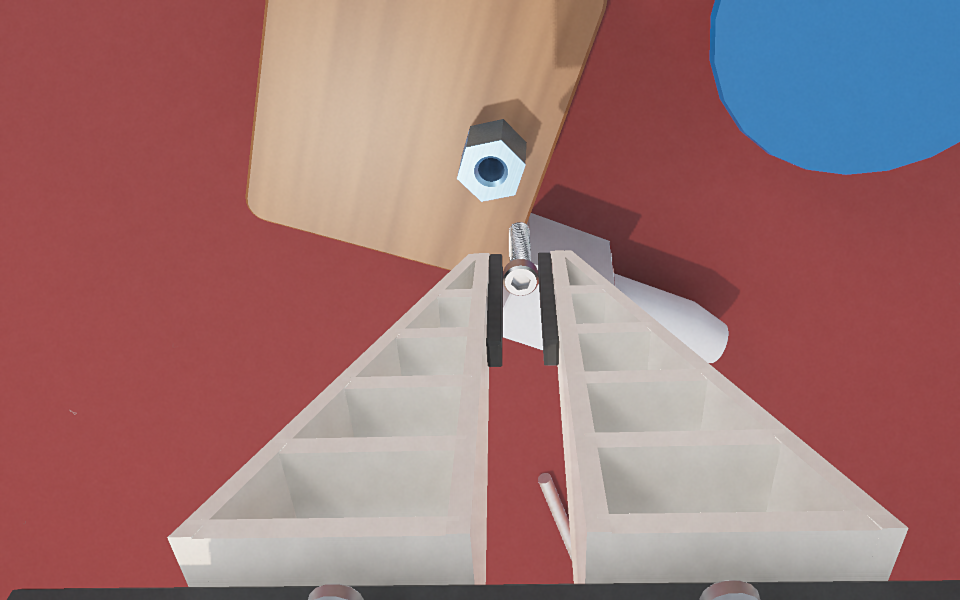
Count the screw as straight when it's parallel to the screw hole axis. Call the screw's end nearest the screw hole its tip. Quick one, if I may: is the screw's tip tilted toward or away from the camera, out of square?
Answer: Away
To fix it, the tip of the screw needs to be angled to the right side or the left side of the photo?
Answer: It needs to be angled to the right side.
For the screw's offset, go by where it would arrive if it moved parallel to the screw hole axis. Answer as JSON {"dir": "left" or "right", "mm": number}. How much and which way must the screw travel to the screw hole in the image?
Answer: {"dir": "left", "mm": 6.8}
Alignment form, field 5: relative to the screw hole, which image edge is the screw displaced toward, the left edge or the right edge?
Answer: Right edge
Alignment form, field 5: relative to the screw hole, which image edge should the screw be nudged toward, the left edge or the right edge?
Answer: Left edge
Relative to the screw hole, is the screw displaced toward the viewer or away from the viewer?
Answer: Away from the viewer
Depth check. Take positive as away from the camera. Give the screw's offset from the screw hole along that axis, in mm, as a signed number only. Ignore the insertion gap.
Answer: +2.1
